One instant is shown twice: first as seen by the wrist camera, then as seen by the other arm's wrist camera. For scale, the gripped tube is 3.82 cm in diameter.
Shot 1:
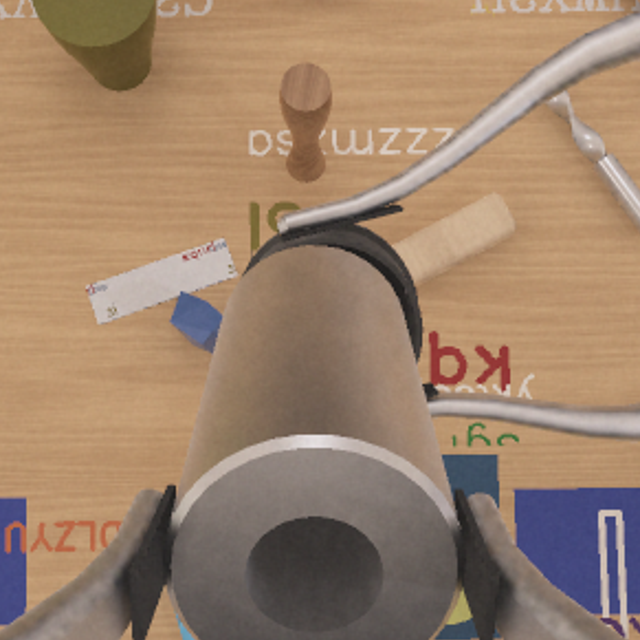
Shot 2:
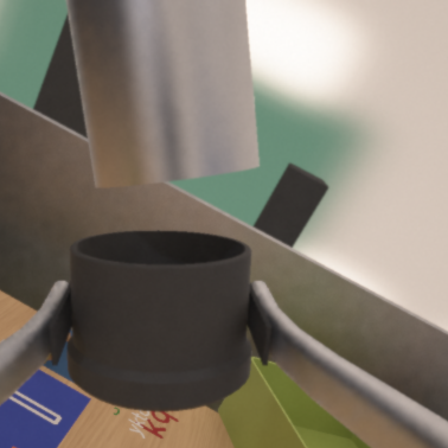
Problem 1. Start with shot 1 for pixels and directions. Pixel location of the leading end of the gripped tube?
(313,338)

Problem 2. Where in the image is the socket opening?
(327,336)

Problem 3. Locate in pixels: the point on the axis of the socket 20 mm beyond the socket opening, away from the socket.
(327,356)

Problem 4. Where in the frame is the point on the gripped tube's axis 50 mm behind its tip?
(313,444)

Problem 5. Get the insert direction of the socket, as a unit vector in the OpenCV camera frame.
[0.01, -0.35, 0.93]

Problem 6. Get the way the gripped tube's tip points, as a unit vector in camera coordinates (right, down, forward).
[0.00, -0.48, 0.87]

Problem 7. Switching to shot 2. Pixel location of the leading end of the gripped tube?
(176,176)

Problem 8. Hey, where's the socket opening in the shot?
(160,245)

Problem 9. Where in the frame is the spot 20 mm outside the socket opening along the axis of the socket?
(161,158)

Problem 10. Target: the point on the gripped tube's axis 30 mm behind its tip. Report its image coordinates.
(160,37)

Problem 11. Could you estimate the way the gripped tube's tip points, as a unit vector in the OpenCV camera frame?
[0.13, 0.96, 0.25]

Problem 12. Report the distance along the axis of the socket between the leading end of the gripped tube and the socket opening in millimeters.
16.0 mm

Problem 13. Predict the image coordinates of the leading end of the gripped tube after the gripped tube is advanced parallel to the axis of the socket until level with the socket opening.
(175,243)

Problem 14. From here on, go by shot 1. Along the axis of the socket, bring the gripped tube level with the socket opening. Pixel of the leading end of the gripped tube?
(313,323)

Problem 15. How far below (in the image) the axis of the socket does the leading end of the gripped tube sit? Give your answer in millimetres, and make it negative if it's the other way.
-2.9

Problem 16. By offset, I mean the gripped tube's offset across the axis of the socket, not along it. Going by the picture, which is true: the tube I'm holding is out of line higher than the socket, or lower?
higher

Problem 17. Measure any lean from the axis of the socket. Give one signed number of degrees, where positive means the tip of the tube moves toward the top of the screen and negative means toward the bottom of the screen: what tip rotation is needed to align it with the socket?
-8
